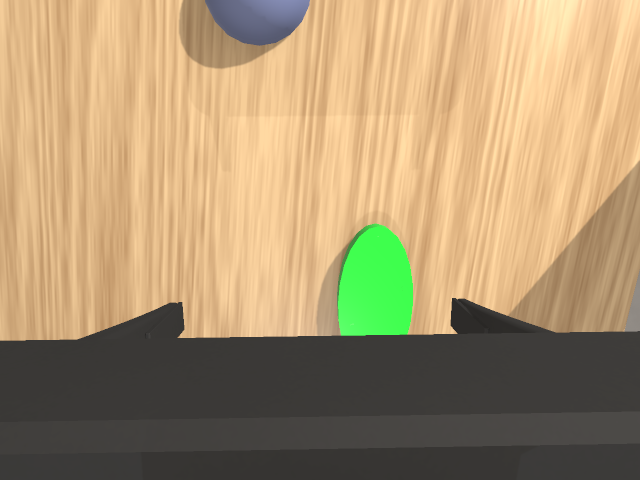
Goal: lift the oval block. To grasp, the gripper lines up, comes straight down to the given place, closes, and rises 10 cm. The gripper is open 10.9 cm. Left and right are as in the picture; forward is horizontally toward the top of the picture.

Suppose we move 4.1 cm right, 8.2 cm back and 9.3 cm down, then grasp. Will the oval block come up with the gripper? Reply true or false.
false

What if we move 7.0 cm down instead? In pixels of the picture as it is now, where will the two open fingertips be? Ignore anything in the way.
[225, 271] and [408, 268]

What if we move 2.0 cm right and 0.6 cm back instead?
[233, 330] and [498, 326]

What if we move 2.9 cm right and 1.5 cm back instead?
[257, 349] and [518, 345]
